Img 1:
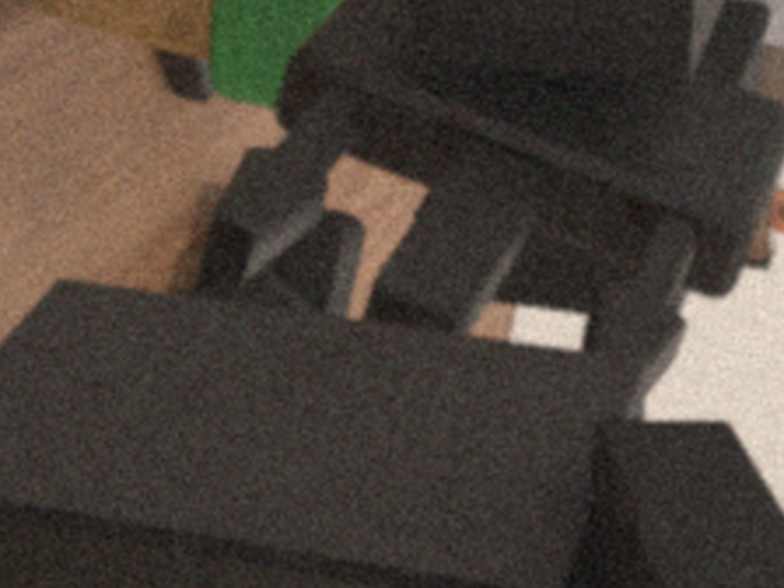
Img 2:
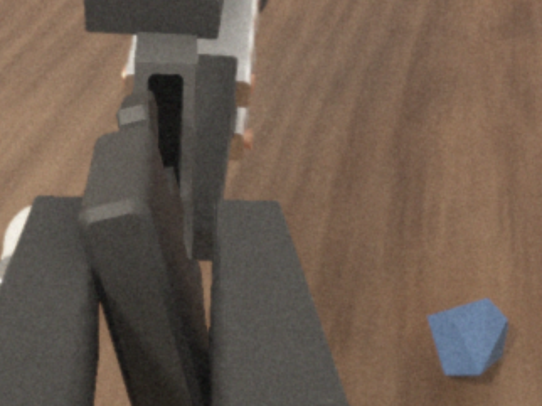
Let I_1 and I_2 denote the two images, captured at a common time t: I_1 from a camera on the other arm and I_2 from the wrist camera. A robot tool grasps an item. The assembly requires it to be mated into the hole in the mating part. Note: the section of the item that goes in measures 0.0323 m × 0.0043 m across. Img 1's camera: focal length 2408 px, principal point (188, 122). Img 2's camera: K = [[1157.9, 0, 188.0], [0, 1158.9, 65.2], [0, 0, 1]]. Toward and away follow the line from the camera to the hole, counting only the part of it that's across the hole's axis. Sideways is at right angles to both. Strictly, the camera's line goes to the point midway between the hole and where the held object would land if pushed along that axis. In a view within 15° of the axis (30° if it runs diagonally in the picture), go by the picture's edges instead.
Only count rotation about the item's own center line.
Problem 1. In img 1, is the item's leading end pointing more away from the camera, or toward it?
Toward

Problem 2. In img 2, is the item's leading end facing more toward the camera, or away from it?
Away

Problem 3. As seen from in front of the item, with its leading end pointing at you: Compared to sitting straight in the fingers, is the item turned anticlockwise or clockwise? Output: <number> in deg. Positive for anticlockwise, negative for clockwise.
-15.7

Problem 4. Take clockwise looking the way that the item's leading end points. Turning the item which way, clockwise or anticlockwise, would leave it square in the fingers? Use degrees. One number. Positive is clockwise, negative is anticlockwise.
15.7

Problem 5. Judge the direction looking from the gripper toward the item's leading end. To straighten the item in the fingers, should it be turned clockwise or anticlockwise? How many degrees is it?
15.7° clockwise
